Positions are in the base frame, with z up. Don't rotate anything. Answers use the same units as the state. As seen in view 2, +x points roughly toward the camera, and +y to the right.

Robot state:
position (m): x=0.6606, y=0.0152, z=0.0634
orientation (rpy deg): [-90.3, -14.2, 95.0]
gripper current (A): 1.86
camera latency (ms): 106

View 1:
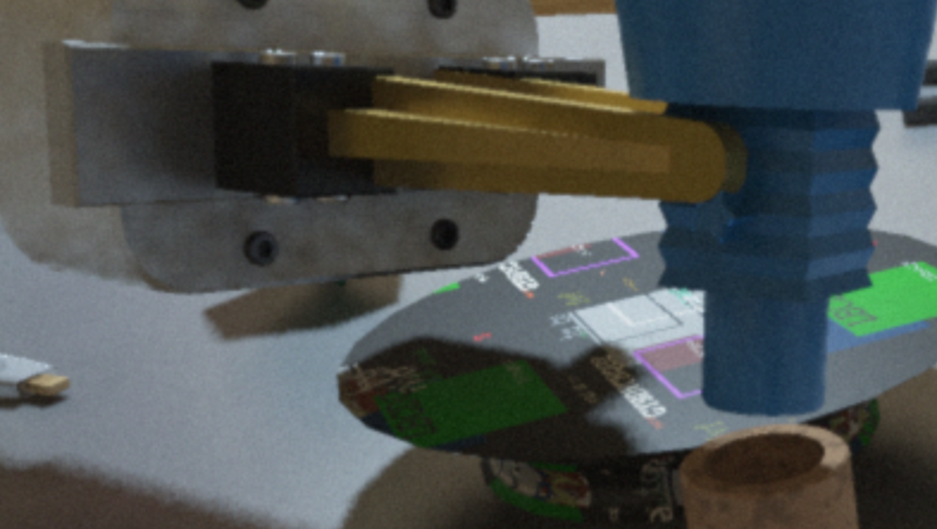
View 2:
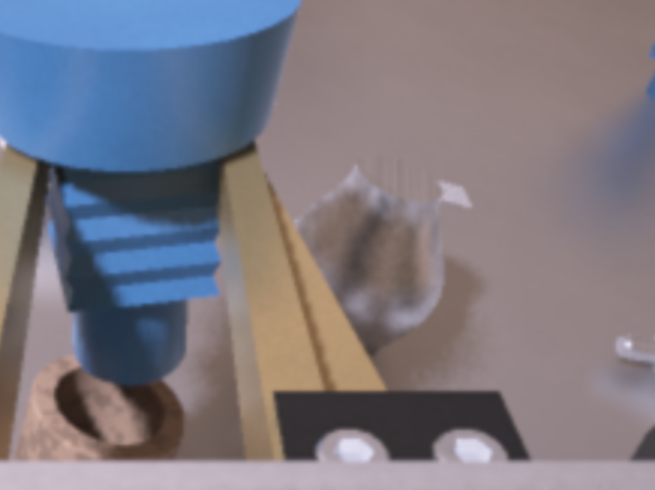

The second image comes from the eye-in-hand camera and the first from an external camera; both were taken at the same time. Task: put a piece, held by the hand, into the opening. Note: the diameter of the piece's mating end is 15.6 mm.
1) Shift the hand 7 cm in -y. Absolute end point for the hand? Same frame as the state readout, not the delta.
x=0.6606, y=-0.0548, z=0.0634
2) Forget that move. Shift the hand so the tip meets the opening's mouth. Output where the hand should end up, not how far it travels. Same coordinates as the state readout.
x=0.6625, y=0.0146, z=0.0552
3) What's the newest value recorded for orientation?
[-90.3, -14.2, 95.0]
